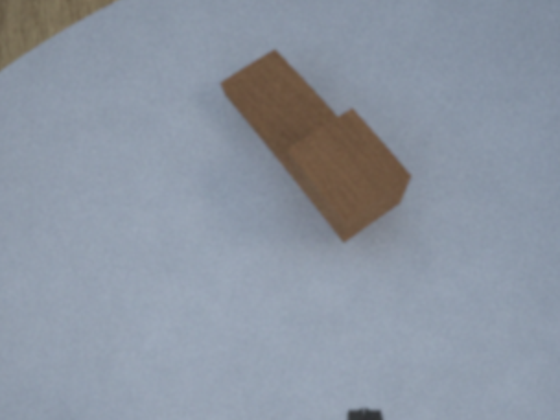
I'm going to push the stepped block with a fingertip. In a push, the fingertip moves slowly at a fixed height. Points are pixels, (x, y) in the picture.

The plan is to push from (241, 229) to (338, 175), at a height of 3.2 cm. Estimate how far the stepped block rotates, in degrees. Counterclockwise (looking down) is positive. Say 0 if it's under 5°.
17
